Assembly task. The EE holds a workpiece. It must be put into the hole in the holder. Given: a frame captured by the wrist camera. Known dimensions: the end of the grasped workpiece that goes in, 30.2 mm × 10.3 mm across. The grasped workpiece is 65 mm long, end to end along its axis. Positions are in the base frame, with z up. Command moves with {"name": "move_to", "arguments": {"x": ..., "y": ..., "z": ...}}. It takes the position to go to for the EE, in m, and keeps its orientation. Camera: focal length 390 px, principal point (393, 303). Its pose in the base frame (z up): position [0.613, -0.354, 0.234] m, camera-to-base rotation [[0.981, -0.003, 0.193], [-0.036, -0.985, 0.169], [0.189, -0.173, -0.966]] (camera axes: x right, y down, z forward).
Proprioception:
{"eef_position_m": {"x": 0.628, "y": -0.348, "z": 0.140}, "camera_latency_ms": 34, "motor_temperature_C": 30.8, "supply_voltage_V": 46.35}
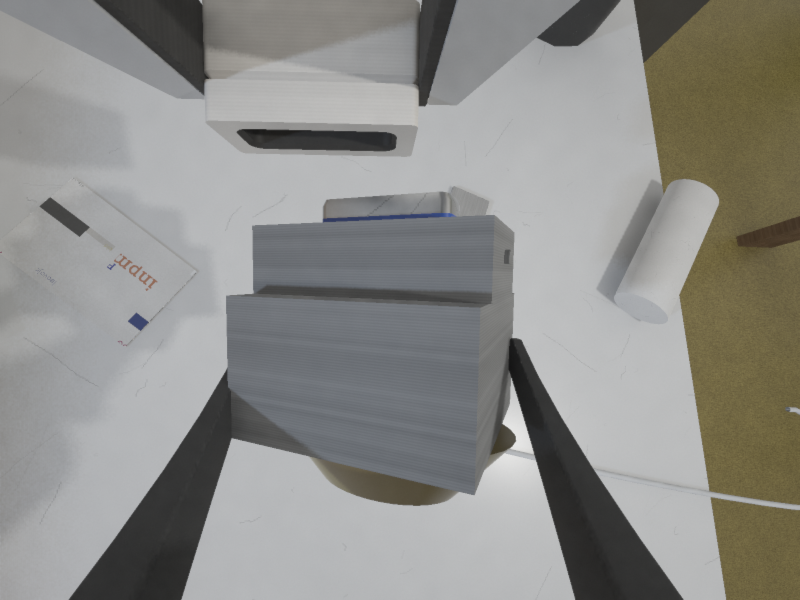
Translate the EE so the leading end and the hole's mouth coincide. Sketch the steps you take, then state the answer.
Now at {"x": 0.628, "y": -0.348, "z": 0.140}
Move by {"x": -0.015, "y": 0.011, "z": 0.003}
x: 0.628 - 0.015 = 0.613
y: -0.348 + 0.011 = -0.337
z: 0.140 + 0.003 = 0.143
So: {"name": "move_to", "arguments": {"x": 0.613, "y": -0.337, "z": 0.143}}
